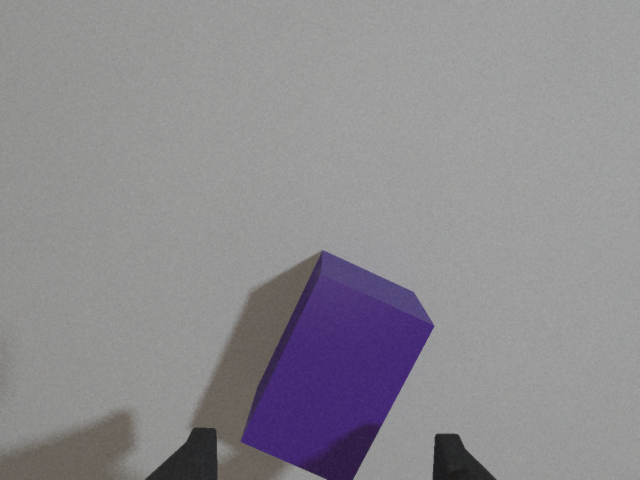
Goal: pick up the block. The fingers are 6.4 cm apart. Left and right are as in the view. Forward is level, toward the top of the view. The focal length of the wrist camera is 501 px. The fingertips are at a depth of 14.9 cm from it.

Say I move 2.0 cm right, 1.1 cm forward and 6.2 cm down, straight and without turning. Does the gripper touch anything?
Yes.

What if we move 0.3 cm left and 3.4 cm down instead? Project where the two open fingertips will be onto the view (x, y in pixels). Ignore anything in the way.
[229, 400] and [405, 404]
